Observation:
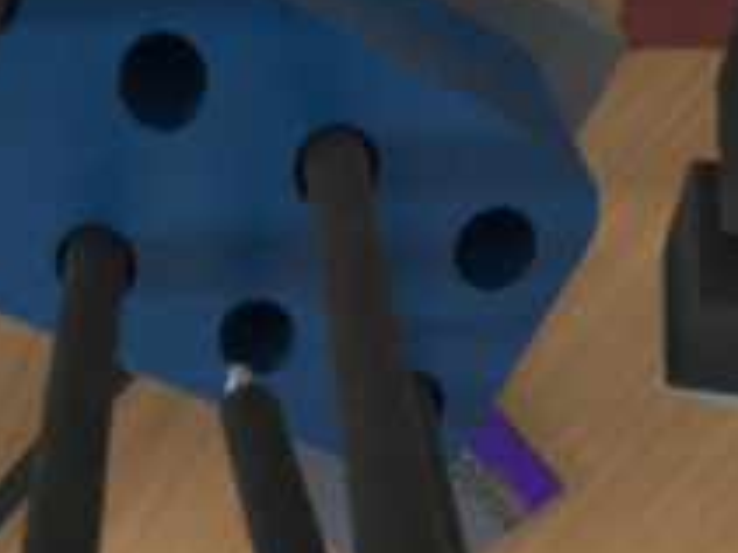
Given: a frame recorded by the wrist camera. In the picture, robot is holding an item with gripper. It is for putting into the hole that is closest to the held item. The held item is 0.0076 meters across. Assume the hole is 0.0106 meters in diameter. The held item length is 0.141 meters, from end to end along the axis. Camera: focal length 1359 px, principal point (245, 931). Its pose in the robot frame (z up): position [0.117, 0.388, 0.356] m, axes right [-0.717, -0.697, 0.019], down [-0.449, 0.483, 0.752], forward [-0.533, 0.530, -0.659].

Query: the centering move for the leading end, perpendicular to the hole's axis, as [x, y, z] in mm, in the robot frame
[-2.5, -1.8, 0.0]
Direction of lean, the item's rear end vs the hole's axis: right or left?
right
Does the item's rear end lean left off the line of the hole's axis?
no
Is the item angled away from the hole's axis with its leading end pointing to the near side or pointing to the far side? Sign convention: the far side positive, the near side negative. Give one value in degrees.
+3
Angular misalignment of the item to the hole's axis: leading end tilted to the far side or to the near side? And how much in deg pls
far side, 3°
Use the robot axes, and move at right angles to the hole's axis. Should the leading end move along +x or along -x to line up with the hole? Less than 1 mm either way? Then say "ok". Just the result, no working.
-x
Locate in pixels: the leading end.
(235, 361)
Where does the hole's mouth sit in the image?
(257, 338)
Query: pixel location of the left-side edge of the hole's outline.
(217, 340)
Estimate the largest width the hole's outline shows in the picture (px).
79 px
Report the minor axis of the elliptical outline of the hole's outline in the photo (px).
77 px
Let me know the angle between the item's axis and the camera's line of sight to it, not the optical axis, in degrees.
24°
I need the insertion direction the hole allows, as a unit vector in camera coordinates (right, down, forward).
[-0.02, -0.75, 0.66]
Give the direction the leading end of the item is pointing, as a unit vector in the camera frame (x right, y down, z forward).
[-0.12, -0.71, 0.69]
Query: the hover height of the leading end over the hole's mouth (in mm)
7.2 mm
